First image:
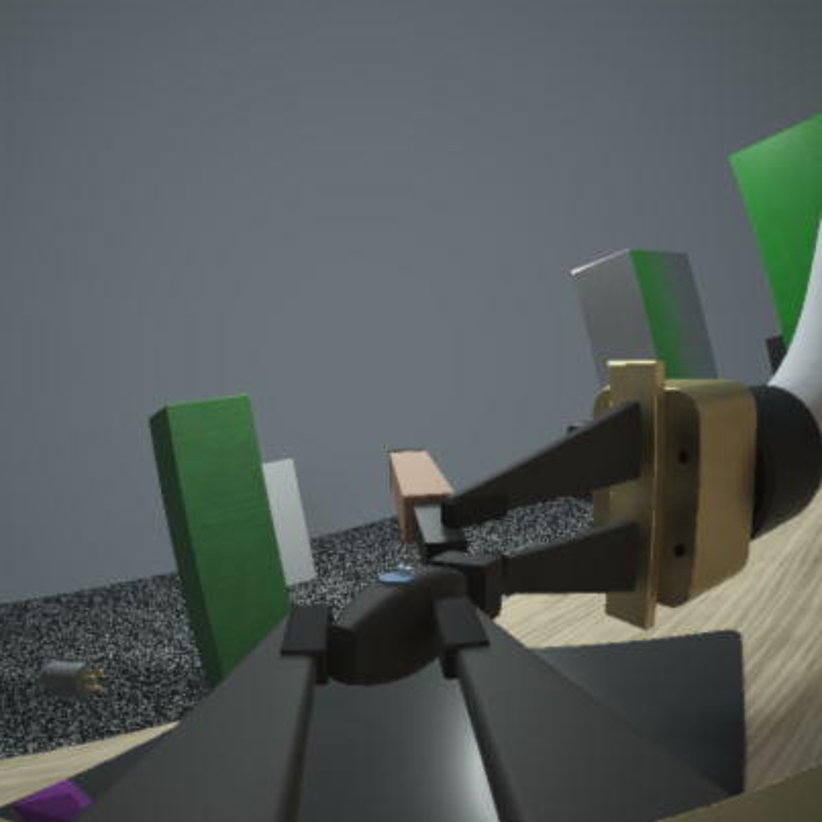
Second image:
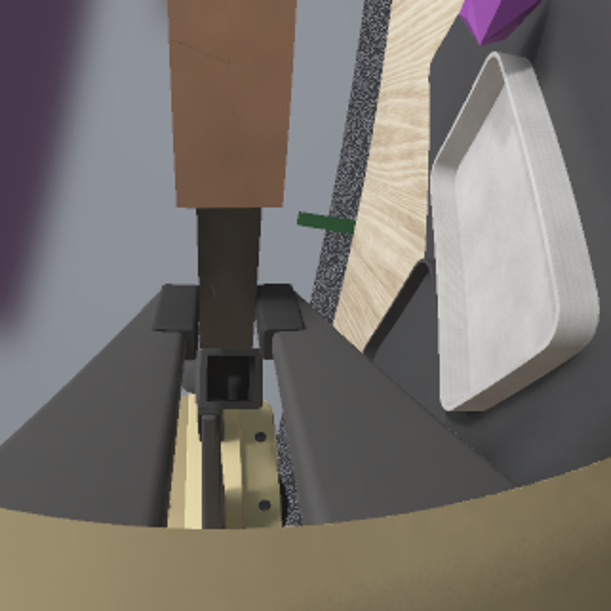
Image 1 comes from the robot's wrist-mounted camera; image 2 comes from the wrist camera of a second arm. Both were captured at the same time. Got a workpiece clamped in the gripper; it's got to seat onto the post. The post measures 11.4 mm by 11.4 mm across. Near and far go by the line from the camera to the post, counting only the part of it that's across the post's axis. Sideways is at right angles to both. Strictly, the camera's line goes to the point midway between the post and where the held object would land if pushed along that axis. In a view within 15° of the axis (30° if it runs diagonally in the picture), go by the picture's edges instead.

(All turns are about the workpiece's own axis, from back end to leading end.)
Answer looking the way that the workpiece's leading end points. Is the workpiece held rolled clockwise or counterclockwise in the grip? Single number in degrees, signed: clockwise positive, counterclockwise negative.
+3
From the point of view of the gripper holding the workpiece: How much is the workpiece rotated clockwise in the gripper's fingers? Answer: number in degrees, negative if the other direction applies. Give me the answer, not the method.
+3
